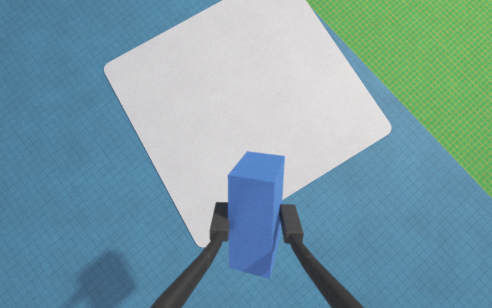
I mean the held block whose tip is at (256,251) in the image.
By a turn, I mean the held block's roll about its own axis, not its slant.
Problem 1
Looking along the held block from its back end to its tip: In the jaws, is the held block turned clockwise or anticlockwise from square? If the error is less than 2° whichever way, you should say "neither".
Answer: clockwise
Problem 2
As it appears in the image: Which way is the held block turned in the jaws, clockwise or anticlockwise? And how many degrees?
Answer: clockwise, 16°
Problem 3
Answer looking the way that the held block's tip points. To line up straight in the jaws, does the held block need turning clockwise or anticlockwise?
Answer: anticlockwise
